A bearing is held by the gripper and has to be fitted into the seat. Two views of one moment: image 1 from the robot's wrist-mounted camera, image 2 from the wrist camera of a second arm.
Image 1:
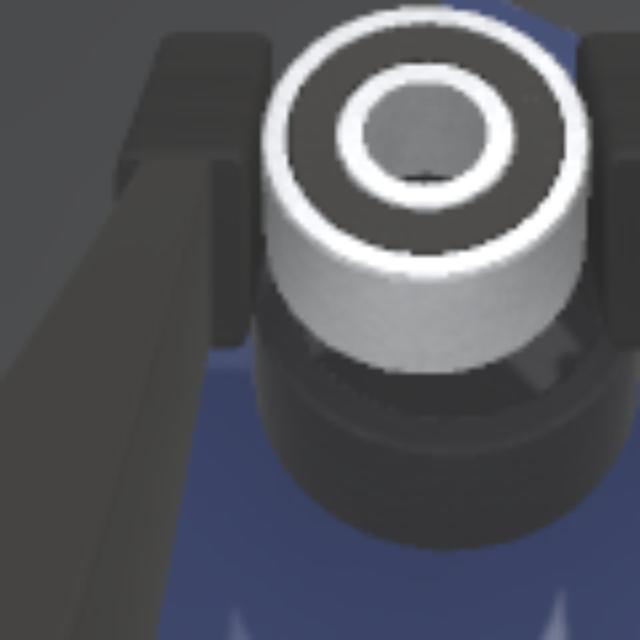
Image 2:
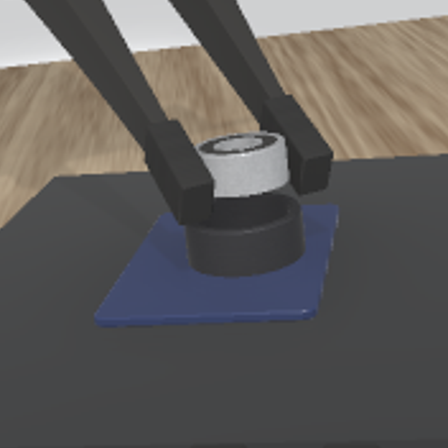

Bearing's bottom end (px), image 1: [425, 225]
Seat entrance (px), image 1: [447, 266]
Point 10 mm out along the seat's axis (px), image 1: [448, 166]
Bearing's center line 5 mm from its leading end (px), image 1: [425, 177]
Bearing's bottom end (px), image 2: [242, 183]
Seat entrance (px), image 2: [242, 211]
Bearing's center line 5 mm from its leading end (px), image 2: [240, 162]
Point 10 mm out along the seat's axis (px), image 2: [237, 170]
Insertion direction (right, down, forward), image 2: [0.10, 0.97, 0.21]
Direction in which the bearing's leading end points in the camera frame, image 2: [0.11, 0.98, 0.18]
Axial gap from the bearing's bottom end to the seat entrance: 0.61 cm
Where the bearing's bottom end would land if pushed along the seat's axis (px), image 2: [245, 207]
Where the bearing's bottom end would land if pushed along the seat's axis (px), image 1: [425, 285]

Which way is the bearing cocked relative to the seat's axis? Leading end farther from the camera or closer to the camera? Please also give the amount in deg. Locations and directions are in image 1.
2 degrees farther

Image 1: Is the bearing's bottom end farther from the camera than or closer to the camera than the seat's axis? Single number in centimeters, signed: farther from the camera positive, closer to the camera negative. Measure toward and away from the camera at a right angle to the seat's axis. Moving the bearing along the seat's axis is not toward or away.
-0.16

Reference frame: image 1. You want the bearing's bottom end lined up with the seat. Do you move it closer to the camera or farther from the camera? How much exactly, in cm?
0.16 cm farther

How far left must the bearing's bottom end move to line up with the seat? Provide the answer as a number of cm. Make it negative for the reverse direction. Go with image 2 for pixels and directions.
+0.08
